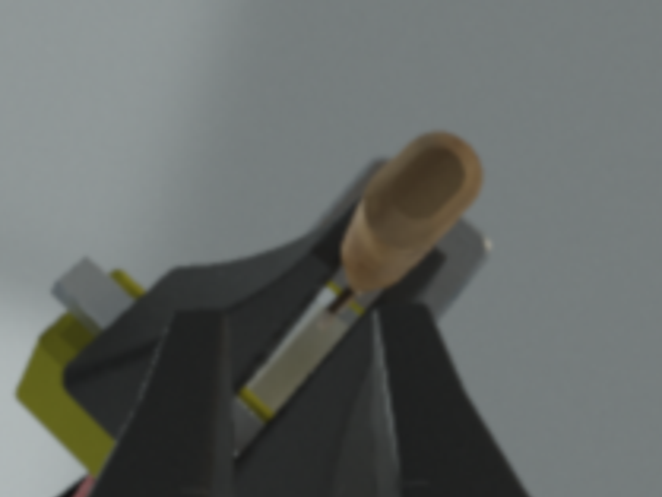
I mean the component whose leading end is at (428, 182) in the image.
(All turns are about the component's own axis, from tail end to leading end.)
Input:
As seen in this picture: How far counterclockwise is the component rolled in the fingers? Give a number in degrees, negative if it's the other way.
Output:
-5
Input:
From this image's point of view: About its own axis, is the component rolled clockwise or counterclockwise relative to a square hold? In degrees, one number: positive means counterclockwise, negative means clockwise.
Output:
-5
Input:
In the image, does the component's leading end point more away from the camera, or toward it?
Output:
toward
